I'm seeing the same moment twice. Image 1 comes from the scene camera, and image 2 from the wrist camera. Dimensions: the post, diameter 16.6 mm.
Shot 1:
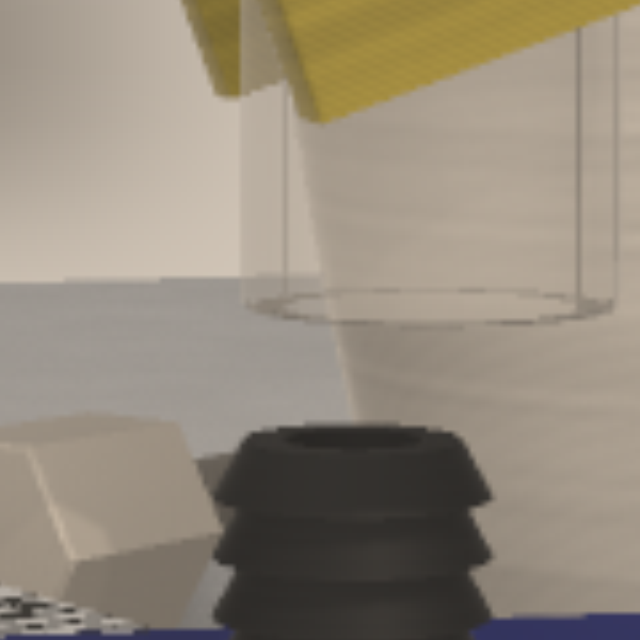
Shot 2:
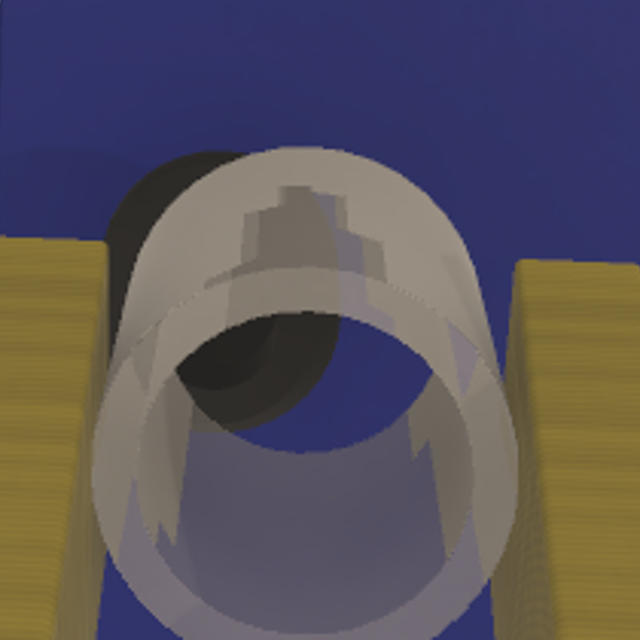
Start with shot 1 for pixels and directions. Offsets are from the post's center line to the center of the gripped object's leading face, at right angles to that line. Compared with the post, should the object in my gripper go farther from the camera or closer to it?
It should go farther from the camera.

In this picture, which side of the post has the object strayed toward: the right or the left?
It has strayed toward the right.

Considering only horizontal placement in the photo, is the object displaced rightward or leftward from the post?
It's displaced rightward.
